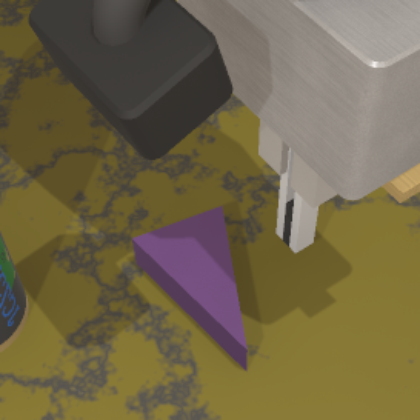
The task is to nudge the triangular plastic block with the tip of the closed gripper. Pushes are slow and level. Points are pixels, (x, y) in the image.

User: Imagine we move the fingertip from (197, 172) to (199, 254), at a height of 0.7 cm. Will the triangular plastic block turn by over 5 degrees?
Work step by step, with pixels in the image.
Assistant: In the image, it goes mostly down.
The center of mass is at (199, 274).
The push's line passes through the center of mass.
Pushing down, through the center of mass, slides it with almost no turn.
Answer: No
